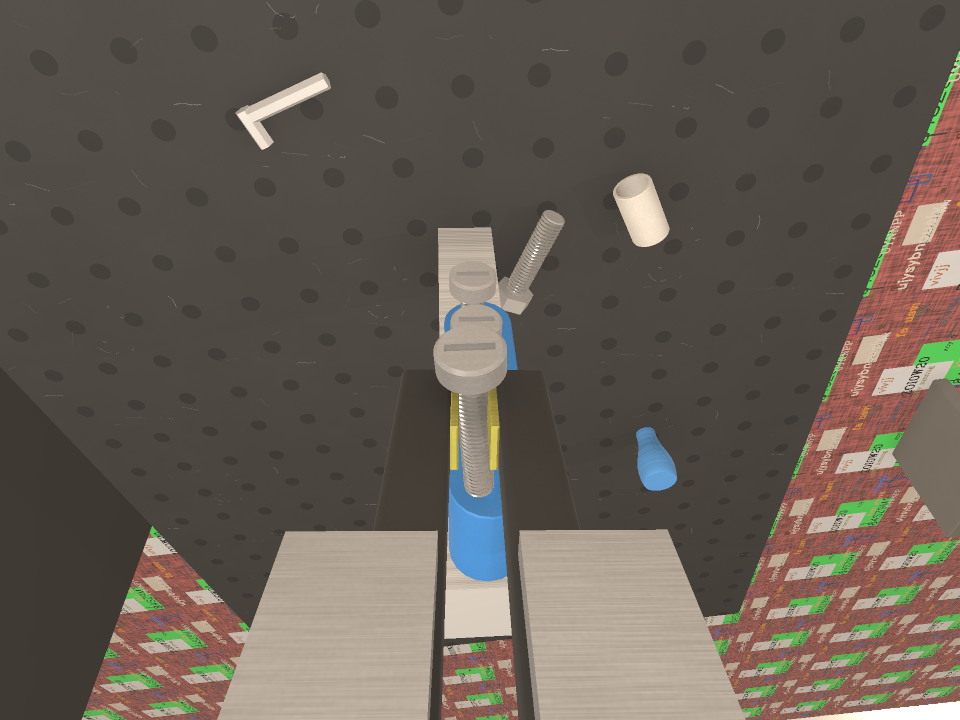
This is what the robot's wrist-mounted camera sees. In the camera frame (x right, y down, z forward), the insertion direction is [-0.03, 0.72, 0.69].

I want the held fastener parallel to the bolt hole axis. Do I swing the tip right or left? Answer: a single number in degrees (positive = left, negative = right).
3.4

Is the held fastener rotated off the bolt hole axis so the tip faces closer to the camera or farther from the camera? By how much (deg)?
Farther, 1.1 deg

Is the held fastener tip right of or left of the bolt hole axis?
Left

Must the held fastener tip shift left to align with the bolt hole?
No
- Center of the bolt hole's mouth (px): (483, 485)
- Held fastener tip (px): (479, 485)
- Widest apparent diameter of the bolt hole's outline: 32 px
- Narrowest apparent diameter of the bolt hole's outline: 27 px
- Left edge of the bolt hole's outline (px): (467, 485)
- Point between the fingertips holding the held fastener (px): (473, 386)
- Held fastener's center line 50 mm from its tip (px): (470, 349)
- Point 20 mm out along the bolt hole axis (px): (486, 438)
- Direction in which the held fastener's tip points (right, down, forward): [0.03, 0.71, 0.71]

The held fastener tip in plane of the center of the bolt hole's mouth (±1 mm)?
Yes
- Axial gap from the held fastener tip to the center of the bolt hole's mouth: 0.4 mm
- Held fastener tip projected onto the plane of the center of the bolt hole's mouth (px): (479, 486)
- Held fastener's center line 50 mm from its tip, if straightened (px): (484, 346)
